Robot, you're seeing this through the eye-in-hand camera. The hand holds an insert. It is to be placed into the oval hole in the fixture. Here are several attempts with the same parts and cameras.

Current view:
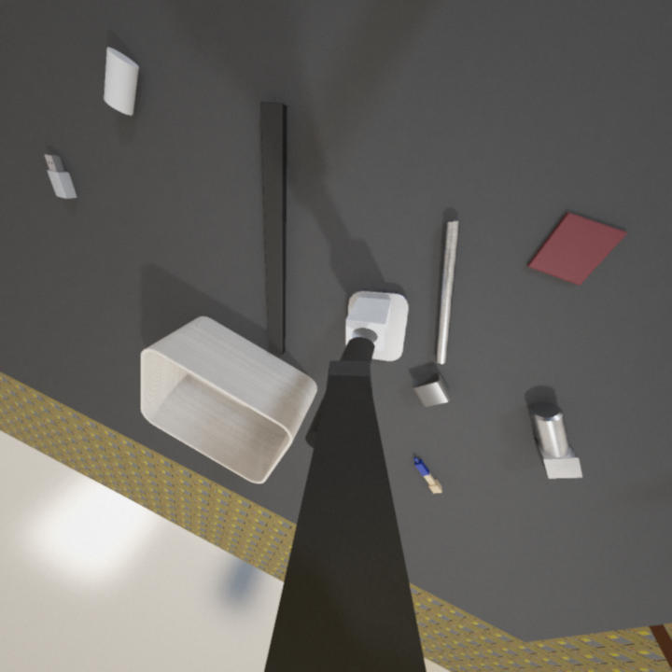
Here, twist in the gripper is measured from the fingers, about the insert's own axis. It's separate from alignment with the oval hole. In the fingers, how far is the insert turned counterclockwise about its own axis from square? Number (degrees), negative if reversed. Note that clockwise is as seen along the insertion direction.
0

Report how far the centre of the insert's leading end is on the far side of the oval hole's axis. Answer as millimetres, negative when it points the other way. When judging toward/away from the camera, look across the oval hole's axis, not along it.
0

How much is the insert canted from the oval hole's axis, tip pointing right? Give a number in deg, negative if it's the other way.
0

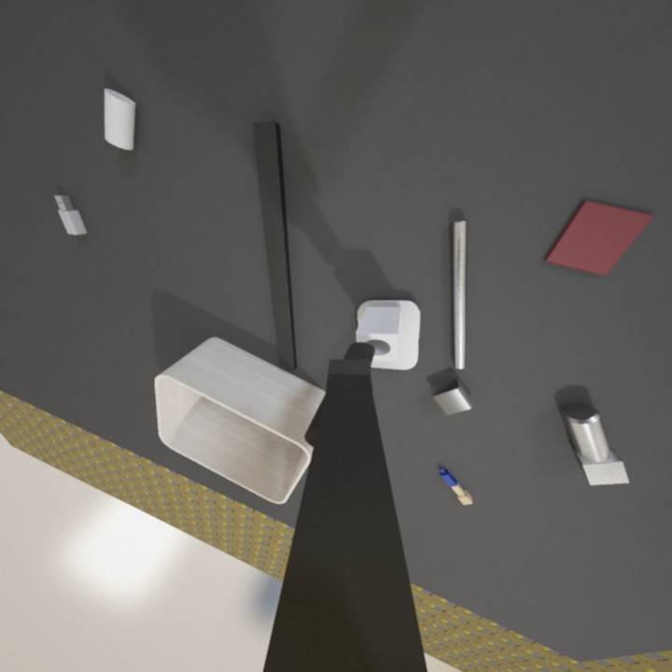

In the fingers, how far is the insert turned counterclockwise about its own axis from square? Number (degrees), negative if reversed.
9

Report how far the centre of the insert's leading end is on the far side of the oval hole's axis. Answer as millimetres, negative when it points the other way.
2

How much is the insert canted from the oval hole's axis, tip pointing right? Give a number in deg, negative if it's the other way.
1

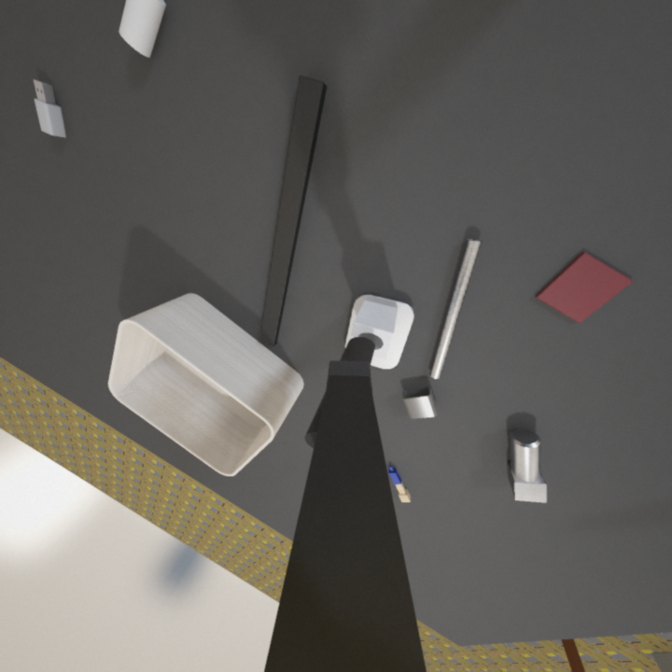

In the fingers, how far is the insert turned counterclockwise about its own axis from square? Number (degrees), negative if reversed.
0

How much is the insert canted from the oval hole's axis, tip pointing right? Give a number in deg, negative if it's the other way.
0

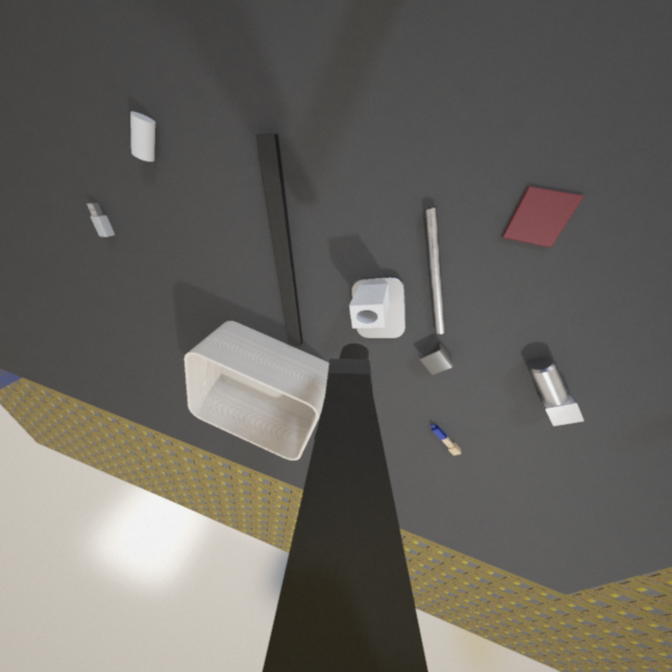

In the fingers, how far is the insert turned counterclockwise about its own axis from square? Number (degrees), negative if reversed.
0

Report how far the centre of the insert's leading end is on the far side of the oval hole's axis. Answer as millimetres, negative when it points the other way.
0

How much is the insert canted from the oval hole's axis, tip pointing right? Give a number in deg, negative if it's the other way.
-3

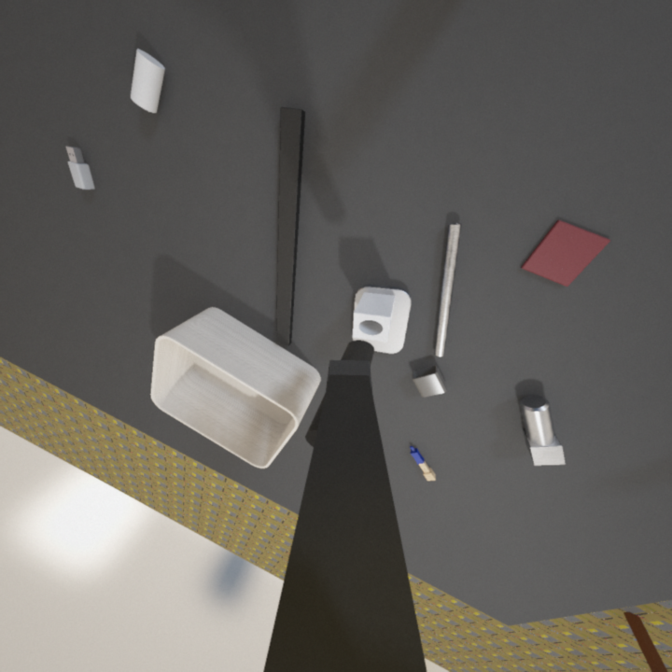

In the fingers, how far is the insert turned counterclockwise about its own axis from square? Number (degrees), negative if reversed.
0

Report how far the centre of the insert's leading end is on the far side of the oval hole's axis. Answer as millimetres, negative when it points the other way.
1

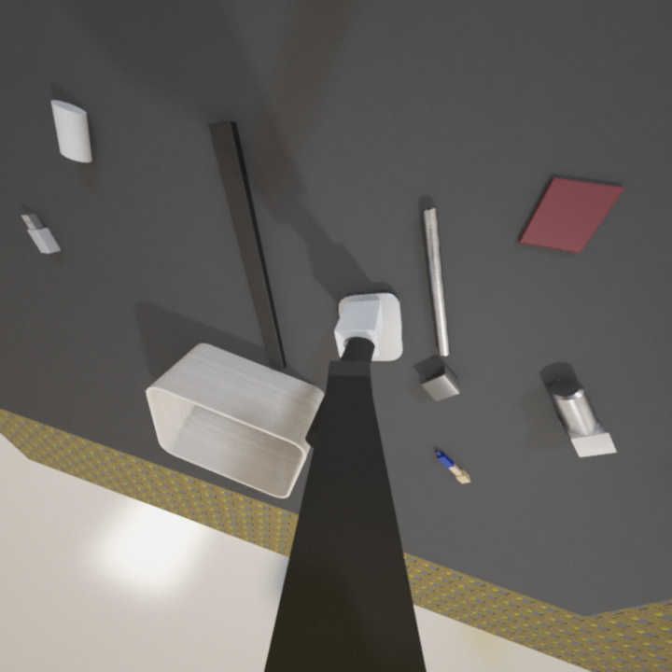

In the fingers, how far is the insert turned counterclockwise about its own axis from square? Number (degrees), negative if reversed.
0

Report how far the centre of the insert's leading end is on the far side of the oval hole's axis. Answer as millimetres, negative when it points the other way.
-2

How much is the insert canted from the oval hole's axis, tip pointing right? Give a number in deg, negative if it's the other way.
3

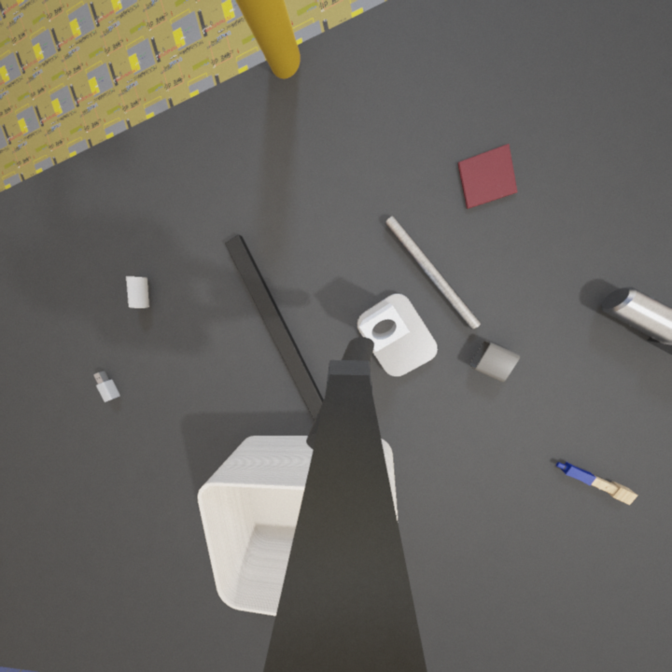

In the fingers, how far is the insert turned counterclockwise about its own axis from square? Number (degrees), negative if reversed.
21

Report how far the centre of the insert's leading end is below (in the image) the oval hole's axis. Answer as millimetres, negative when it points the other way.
9

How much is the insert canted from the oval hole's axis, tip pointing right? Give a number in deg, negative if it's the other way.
6

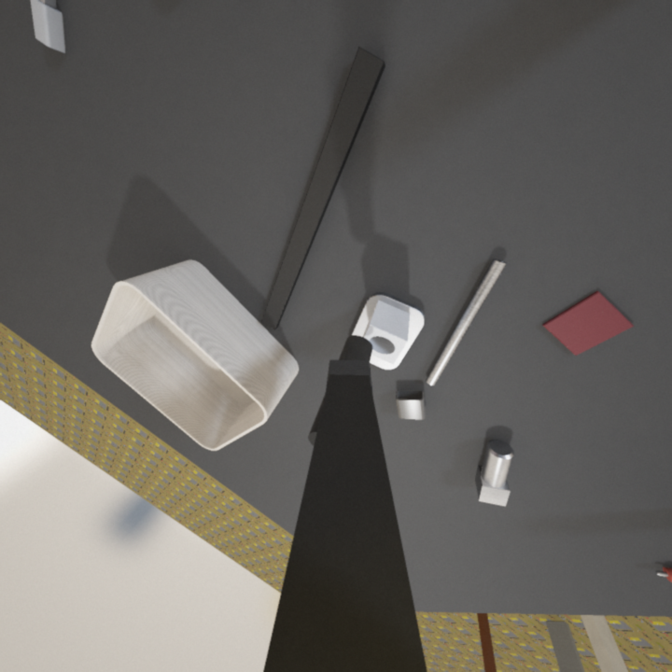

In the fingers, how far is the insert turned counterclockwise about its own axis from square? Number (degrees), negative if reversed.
-21

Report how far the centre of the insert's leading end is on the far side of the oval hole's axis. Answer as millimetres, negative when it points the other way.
-1

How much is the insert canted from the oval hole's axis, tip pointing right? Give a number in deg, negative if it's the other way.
-2
